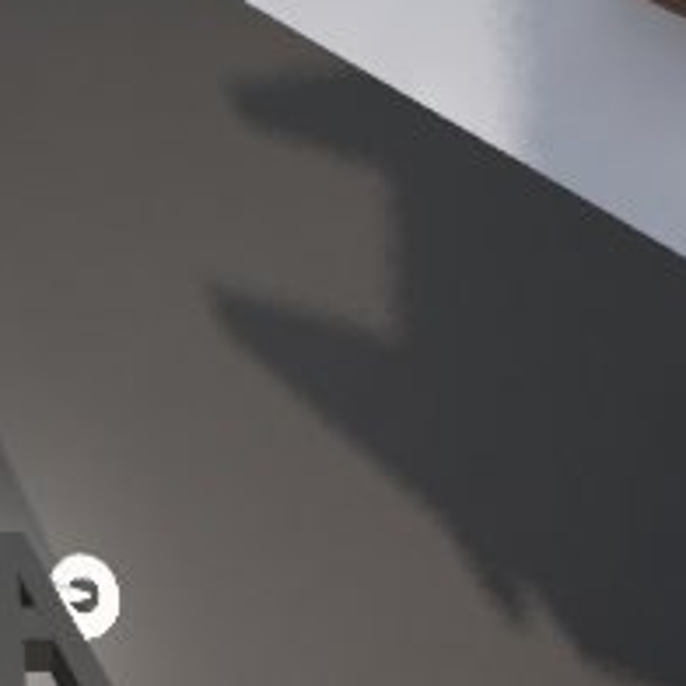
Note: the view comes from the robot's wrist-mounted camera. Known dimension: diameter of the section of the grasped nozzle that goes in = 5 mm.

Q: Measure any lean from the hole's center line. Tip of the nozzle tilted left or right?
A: Right
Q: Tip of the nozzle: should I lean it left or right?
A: Left.
